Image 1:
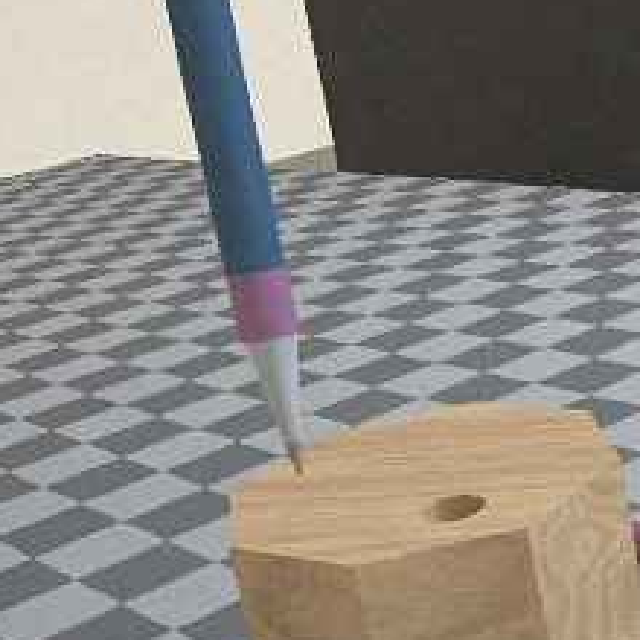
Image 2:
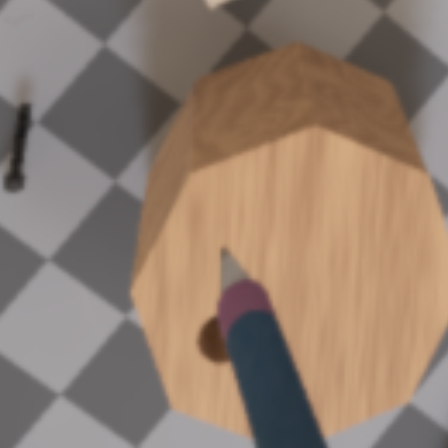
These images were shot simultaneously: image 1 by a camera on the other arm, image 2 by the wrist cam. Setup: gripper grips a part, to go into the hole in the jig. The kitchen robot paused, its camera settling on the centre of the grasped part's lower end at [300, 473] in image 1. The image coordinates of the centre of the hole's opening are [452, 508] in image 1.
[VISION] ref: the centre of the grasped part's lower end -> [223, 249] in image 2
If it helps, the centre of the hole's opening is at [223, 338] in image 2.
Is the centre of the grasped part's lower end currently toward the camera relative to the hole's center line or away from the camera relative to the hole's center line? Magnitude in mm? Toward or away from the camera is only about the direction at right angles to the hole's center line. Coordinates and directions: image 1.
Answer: Away, 7.1 mm
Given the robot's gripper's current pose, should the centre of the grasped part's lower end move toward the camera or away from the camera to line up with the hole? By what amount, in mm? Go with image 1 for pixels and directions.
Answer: Toward, 7.1 mm
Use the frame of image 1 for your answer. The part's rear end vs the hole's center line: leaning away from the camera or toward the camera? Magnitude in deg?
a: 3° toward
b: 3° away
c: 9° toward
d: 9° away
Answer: d
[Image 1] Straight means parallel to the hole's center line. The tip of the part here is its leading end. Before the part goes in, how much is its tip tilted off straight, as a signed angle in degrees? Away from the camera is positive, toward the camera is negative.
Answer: -9°
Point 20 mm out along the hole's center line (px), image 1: [428, 384]
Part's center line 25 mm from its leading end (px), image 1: [264, 312]
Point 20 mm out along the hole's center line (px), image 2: [223, 406]
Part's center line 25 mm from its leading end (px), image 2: [246, 317]
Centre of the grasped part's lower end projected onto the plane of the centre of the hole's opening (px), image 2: [223, 227]
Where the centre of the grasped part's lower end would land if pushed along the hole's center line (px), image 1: [311, 522]
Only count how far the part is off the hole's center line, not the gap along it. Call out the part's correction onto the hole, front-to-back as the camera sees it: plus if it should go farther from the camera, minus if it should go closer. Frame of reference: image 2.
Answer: +22.3 mm
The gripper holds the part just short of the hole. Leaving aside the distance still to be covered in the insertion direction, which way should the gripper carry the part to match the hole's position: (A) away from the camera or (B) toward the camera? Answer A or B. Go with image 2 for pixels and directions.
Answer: A
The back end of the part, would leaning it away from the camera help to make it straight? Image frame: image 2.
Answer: Yes
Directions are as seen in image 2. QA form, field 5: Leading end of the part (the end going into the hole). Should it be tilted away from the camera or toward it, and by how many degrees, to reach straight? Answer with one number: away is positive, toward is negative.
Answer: -3°
